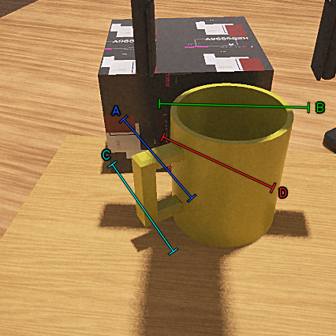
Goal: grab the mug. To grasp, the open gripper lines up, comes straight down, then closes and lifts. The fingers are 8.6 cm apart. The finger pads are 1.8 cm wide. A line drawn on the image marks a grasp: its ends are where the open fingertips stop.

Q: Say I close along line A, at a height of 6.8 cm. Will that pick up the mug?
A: No
